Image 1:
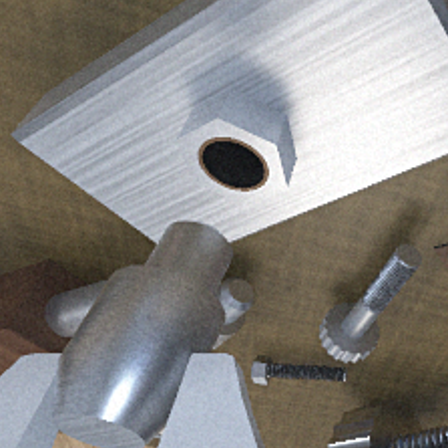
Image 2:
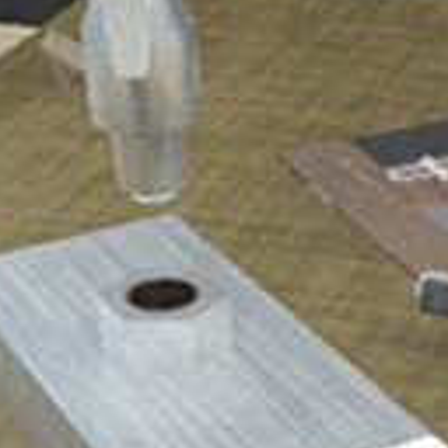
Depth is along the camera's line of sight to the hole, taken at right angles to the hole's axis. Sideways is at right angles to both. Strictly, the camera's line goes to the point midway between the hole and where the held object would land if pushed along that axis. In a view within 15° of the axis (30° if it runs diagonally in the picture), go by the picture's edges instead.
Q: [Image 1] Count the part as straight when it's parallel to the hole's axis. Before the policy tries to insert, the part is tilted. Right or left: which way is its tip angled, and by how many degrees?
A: Right, 4 degrees
